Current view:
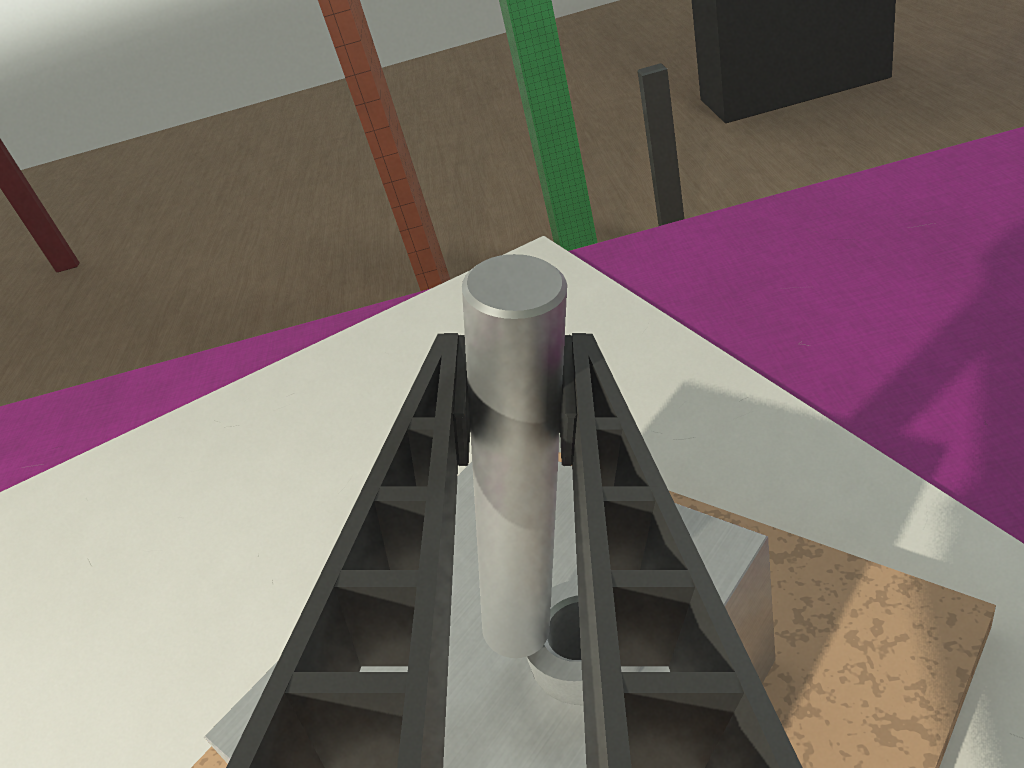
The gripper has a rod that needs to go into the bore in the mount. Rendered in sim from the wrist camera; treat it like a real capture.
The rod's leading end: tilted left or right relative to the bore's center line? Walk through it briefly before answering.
Leading end at (515, 628)
50 mm back along its center line: (515, 471)
If it were straight, that would be at (449, 455)
The difference has a component of 57.5 px right
At about 5.98 px/mm, that's 57.5 / 5.98 = 9.6 mm
Its back end leans asin(9.6 / 50) = 11° that way, so its leading end points left
Answer: left
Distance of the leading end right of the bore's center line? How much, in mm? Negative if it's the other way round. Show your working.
Leading end at (515, 628), bore at (578, 627)
Gap along the axis ≈ 3.6 mm
Pushed straight in, it lands at (519, 638)
Its miss has a component of 59.7 px left
Scale that way ≈ 4.78 px/mm
Offset = 59.7 / 4.78 = 12.5 mm
Answer: -12.5
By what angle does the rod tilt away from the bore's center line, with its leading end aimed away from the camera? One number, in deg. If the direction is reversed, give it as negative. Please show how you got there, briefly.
Leading end at (515, 628)
50 mm back along its center line: (515, 471)
If it were straight, that would be at (449, 455)
The difference has a component of 29.9 px toward the camera
At about 3.92 px/mm, that's 29.9 / 3.92 = 7.6 mm
Its back end leans asin(7.6 / 50) = 9° that way, so its leading end points away from the camera
Answer: +9
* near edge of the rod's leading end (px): (523, 655)
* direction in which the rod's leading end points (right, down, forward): [0.00, 0.72, 0.69]
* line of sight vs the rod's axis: 30°
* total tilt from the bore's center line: 14°
